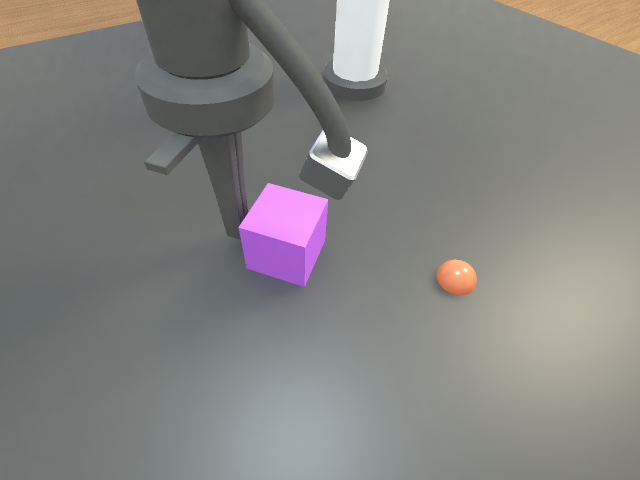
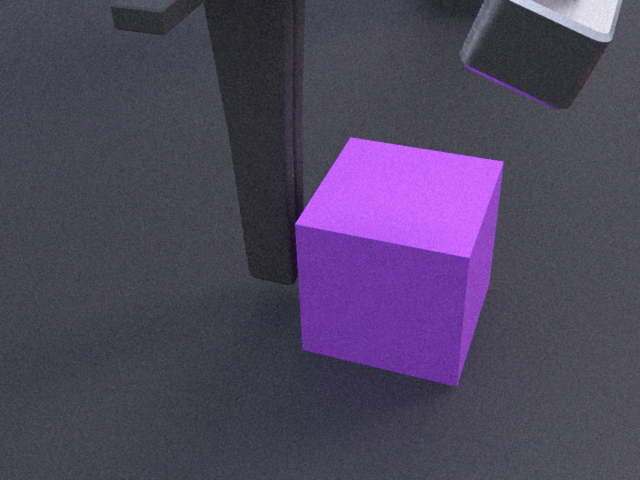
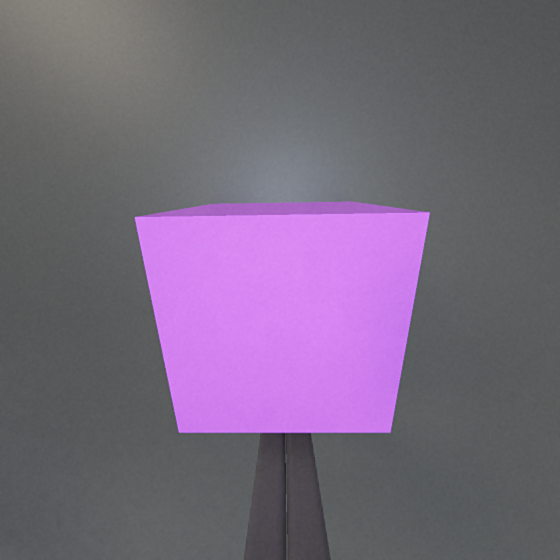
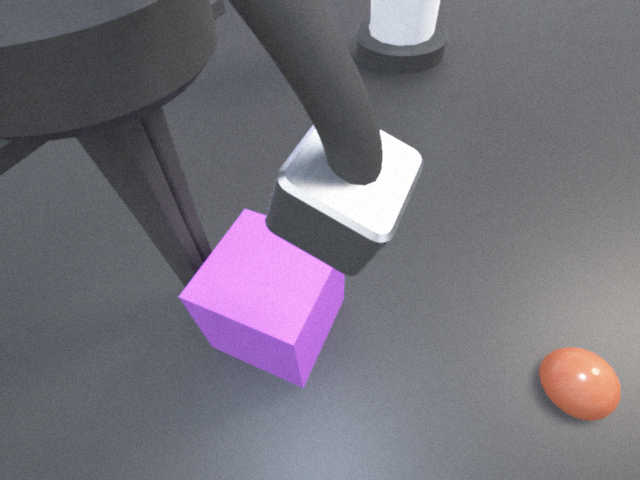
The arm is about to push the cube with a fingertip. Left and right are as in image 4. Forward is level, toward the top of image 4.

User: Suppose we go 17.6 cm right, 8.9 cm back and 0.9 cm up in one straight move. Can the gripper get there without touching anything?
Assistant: No.
